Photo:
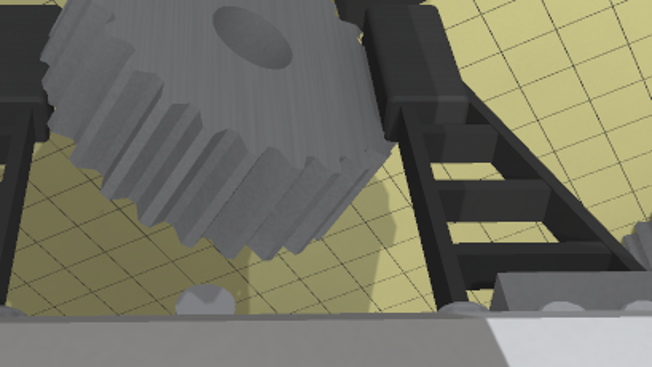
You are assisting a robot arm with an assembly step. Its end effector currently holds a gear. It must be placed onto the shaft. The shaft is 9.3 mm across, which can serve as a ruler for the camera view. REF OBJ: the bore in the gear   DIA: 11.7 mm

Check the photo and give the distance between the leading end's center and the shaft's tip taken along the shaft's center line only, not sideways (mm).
36.3 mm
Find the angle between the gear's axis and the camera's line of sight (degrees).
55°
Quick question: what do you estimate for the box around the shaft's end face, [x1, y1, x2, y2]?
[175, 283, 235, 328]
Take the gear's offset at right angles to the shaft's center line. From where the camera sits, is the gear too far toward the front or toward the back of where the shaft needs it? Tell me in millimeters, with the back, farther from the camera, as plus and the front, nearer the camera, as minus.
-1.4 mm
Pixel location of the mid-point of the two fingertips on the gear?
(214, 25)
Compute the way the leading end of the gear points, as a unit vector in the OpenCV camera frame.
[-0.48, 0.72, 0.51]
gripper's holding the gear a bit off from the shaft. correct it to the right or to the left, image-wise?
to the right
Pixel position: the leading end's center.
(194, 124)
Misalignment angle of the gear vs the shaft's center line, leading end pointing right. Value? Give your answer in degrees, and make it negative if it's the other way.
-28
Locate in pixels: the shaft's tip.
(205, 305)
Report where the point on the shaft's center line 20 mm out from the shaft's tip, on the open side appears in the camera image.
(205, 208)
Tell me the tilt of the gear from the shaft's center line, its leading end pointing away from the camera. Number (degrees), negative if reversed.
3
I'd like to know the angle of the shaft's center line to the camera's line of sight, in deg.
43°
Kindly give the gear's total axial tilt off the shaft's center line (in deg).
28°
